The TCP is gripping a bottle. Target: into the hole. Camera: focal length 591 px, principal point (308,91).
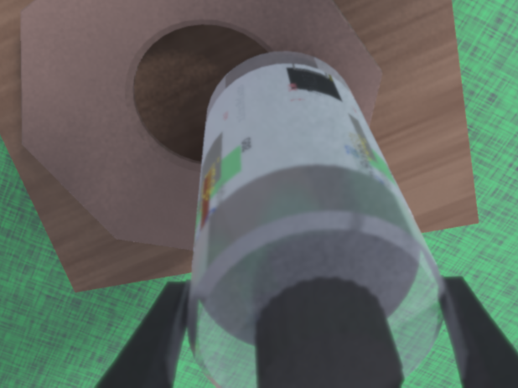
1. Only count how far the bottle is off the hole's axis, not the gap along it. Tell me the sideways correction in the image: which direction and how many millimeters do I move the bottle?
Left, 23 mm
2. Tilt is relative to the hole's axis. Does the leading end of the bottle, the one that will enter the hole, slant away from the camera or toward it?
away
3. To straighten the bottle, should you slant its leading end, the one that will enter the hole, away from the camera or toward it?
toward
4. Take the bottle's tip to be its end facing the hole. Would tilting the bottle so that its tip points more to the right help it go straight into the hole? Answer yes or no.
yes
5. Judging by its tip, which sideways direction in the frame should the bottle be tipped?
Right
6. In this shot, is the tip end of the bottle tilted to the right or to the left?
It's tilted to the left.
